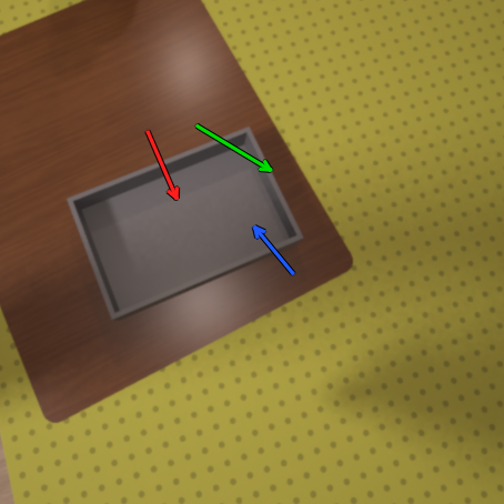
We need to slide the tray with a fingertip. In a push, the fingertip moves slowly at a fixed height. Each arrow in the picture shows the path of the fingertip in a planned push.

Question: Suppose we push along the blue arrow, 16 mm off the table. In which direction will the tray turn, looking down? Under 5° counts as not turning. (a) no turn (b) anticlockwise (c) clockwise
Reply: b
